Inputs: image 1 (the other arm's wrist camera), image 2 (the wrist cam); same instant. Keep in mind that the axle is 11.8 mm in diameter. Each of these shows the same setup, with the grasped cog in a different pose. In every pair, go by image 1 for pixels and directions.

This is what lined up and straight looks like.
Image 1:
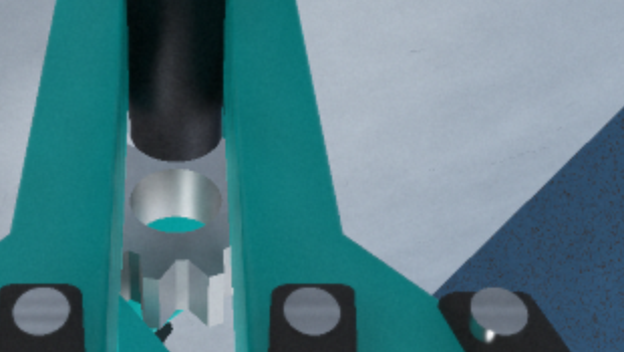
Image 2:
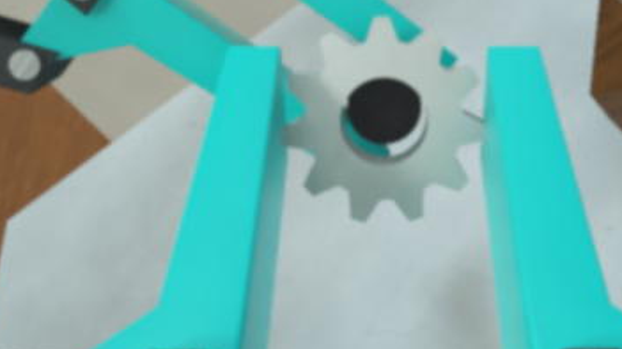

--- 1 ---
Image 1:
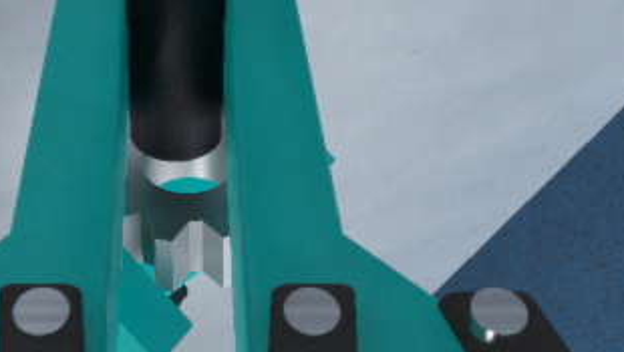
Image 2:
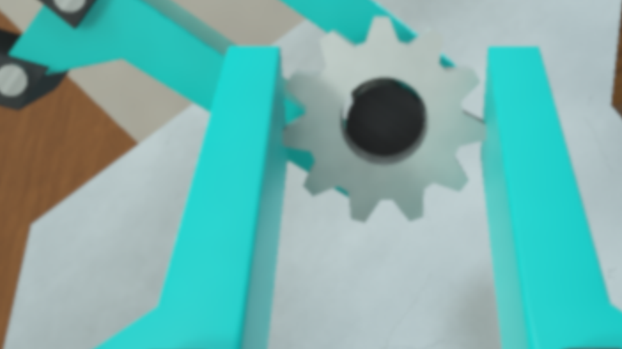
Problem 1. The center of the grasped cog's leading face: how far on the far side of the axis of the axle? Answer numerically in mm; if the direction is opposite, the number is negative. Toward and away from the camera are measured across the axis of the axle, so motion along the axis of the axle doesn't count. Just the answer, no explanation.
-1.1
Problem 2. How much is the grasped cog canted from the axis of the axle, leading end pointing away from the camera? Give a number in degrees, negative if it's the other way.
-2
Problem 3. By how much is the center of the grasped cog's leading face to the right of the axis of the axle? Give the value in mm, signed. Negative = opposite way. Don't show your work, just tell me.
1.6
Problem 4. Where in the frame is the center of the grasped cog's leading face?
x=188, y=159
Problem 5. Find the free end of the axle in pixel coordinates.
x=175, y=131
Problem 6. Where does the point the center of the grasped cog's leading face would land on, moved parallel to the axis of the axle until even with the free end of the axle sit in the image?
x=188, y=136
